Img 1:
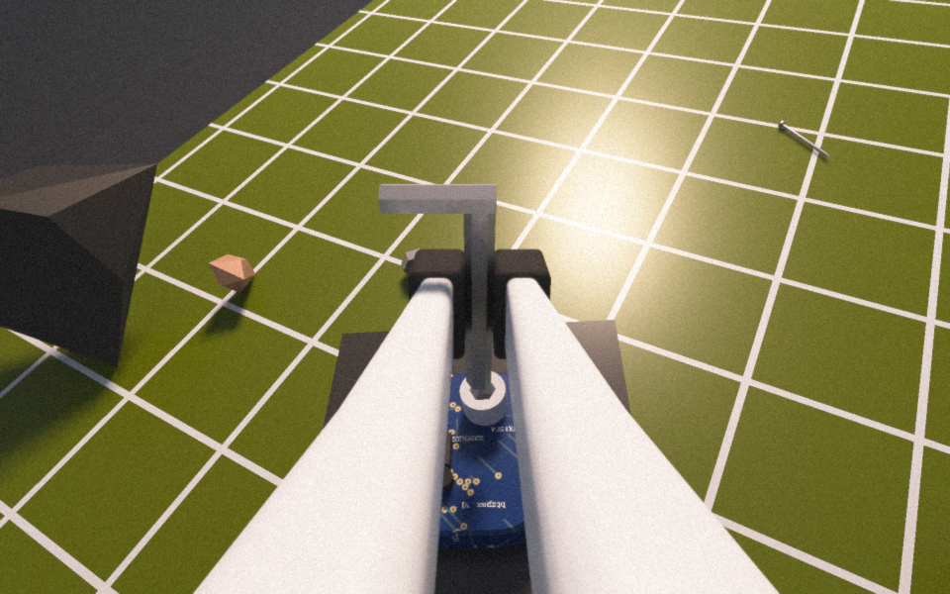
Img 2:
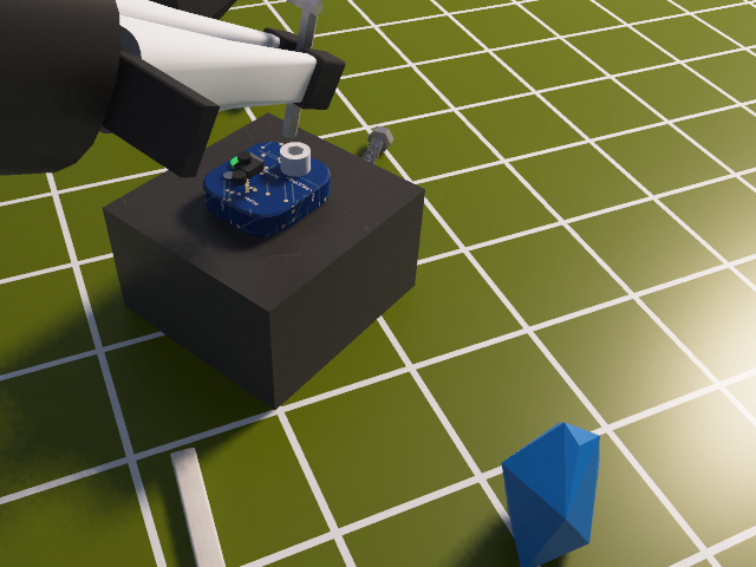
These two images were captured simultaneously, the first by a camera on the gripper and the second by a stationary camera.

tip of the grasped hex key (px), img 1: (478, 382)
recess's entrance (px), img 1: (482, 389)
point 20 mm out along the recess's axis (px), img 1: (474, 345)
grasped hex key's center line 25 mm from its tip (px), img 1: (479, 309)
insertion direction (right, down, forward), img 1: [0.11, 0.65, 0.75]
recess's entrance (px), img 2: (295, 150)
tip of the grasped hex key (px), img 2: (289, 135)
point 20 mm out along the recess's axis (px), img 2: (294, 107)
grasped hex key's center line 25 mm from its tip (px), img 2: (298, 78)
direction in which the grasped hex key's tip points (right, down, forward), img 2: [-0.22, 0.74, 0.64]
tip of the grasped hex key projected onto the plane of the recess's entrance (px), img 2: (289, 154)
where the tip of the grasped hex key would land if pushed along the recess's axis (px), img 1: (482, 400)
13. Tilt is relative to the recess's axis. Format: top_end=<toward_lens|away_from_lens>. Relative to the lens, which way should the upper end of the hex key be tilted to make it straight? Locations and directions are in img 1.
top_end=toward_lens
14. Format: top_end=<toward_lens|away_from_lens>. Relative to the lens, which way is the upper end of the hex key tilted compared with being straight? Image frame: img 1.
top_end=away_from_lens
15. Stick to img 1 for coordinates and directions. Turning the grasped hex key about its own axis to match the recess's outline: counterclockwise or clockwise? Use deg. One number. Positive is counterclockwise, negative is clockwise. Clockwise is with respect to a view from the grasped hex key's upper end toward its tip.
-2
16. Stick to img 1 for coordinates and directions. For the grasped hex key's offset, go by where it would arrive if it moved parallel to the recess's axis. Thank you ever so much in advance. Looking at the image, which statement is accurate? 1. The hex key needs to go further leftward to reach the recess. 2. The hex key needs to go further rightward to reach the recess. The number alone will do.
2
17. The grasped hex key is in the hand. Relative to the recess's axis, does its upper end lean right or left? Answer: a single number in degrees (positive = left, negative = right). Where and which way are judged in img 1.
-8
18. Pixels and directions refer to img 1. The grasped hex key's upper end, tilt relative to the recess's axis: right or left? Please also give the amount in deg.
right, 8 degrees
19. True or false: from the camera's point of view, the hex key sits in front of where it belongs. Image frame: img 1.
True
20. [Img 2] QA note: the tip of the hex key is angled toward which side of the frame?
Left
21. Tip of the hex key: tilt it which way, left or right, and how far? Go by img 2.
10° to the right
